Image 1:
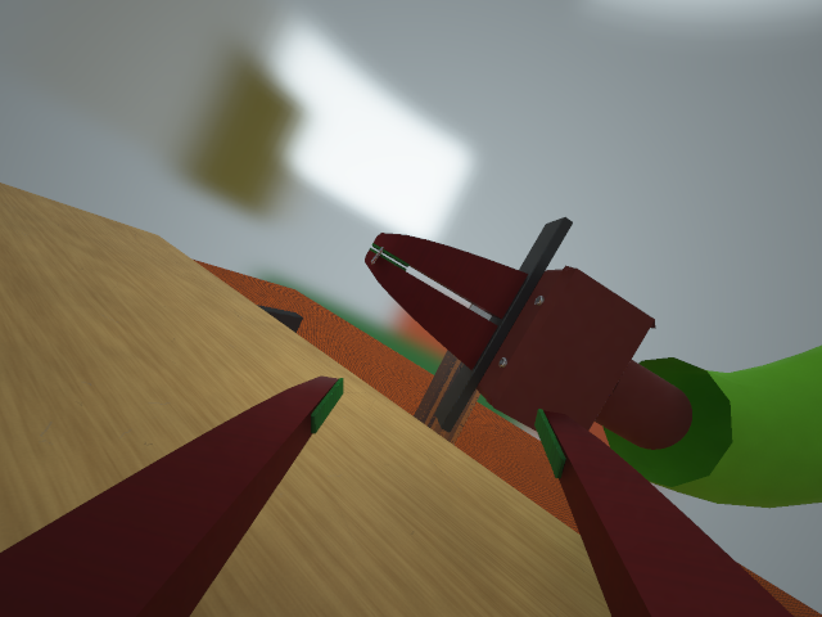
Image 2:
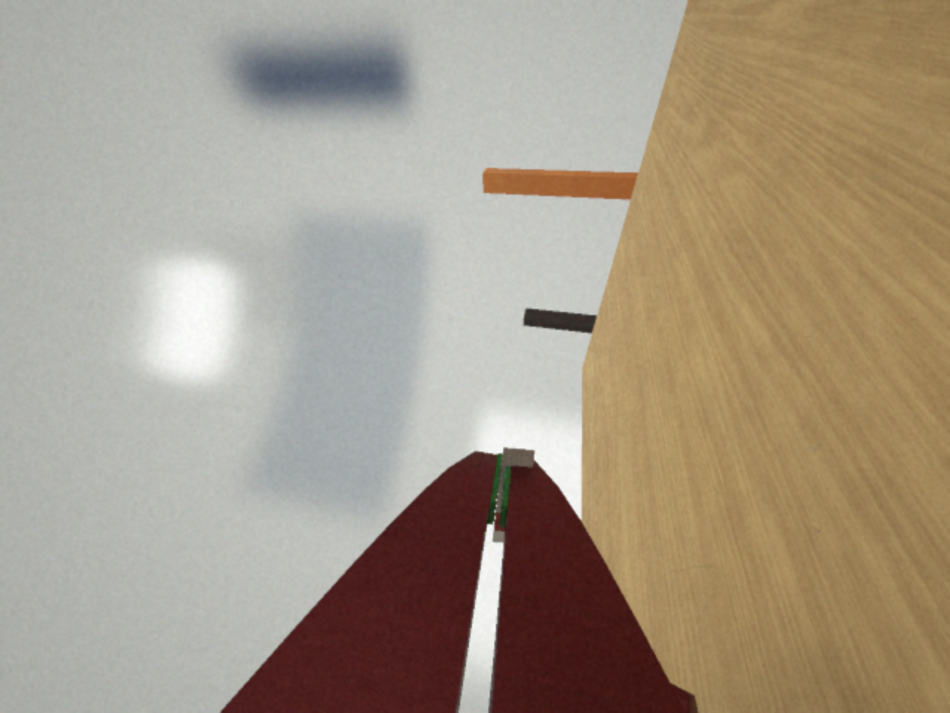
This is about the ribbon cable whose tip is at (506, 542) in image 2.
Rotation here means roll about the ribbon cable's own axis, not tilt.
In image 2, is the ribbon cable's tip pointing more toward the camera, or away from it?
Away
